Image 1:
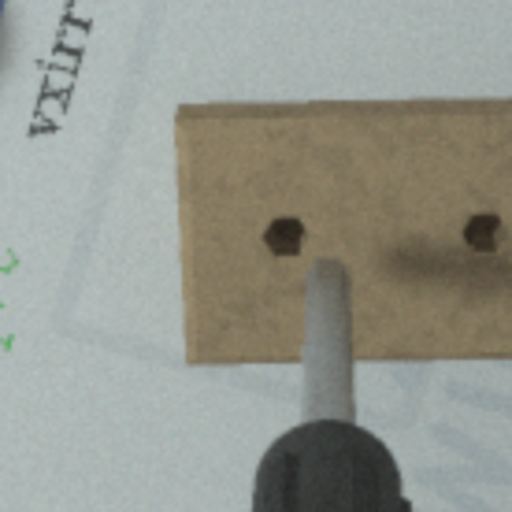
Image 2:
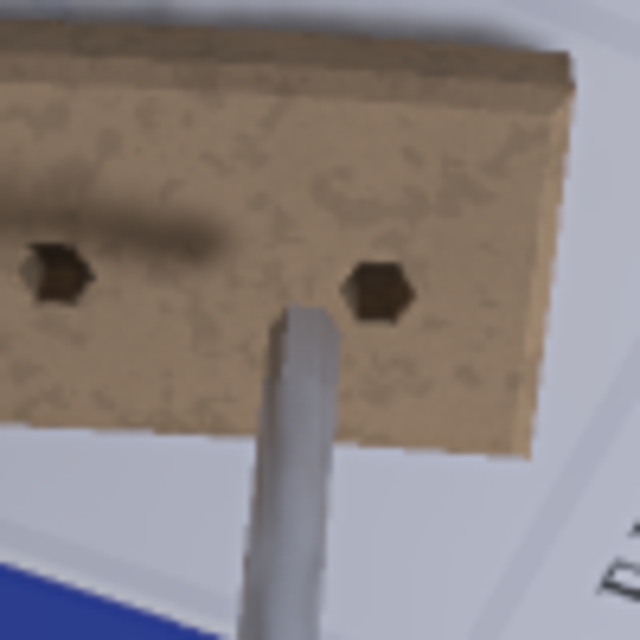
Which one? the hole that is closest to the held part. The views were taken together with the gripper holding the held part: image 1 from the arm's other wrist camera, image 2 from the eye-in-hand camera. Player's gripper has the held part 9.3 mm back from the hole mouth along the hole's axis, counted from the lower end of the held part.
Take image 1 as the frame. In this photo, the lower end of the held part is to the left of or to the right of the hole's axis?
Right

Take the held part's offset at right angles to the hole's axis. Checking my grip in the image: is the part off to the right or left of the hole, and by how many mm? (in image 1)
Right, 5.3 mm

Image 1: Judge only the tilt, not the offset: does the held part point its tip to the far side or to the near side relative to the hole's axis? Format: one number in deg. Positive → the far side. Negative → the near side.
+6

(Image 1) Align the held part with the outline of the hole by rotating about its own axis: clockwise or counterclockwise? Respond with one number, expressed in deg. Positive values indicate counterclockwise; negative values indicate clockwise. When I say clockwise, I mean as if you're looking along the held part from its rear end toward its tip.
+1

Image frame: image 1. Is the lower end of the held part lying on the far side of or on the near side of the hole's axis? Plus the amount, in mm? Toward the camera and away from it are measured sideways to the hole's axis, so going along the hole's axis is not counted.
1.1 mm to the far side

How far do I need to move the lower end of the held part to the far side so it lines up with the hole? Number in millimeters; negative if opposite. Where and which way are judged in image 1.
-1.1
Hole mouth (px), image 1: [287, 237]
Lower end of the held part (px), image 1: [328, 275]
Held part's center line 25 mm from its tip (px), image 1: [328, 340]
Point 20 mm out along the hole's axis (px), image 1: [283, 299]
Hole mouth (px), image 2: [375, 293]
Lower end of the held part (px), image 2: [305, 329]
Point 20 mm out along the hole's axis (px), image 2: [370, 422]
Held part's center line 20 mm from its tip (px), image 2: [290, 492]
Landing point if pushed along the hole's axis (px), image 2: [310, 273]
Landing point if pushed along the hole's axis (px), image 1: [328, 247]
